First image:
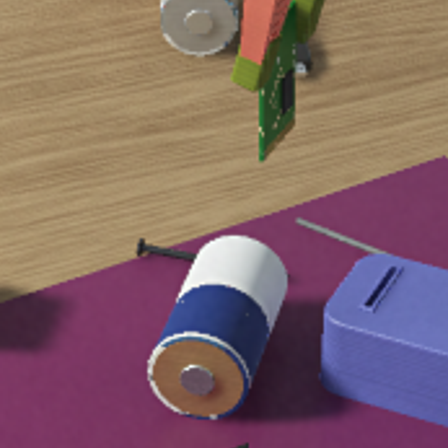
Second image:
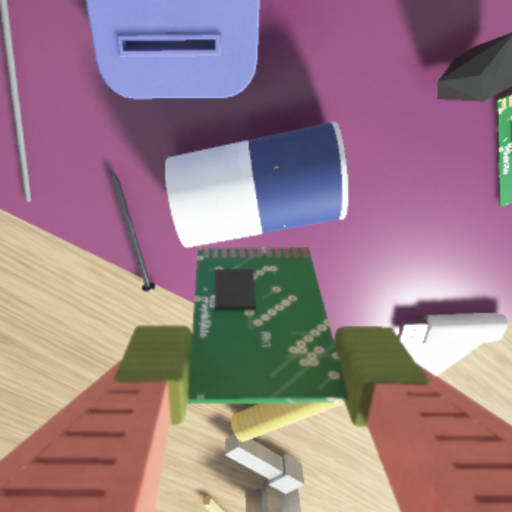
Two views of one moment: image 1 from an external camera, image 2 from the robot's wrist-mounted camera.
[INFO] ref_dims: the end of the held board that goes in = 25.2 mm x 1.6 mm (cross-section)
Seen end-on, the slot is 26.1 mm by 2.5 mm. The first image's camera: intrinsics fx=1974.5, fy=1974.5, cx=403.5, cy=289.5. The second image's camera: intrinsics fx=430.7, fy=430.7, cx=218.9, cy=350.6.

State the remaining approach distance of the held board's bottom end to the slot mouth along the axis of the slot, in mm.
58.1 mm
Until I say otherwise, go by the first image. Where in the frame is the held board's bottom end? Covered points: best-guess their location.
(277, 143)
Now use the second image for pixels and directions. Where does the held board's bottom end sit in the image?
(252, 250)
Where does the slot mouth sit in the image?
(168, 45)
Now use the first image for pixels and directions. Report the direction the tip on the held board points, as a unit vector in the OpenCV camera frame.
[-0.04, 0.83, 0.56]
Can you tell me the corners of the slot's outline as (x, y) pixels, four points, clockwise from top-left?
(391, 266), (398, 268), (370, 307), (363, 305)
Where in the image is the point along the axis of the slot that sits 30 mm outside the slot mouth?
(387, 210)
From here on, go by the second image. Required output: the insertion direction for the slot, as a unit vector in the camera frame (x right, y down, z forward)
[0.01, -0.69, 0.73]
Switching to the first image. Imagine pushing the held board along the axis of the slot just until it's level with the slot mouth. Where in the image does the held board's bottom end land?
(270, 296)
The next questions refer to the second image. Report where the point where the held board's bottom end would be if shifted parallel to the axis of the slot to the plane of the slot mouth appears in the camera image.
(245, 158)
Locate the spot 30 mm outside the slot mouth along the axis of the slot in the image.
(156, 67)
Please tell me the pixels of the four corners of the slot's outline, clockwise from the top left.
(121, 40), (215, 39), (215, 50), (123, 51)
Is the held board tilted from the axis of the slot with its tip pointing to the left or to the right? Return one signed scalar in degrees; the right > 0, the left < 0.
-1
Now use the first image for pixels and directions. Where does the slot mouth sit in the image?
(381, 286)
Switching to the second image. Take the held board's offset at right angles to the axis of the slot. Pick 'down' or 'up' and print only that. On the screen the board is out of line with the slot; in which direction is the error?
down
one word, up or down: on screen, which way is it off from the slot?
down
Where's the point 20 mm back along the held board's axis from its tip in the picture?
(258, 306)
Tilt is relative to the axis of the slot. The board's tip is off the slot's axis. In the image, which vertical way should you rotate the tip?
Down
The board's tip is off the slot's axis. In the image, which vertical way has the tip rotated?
Up
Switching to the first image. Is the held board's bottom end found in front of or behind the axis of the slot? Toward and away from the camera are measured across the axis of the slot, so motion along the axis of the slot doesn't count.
In front
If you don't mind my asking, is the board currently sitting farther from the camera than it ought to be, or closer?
closer
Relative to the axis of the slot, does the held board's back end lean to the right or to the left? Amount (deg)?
Left, 2°
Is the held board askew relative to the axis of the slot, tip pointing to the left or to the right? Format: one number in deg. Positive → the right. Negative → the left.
2
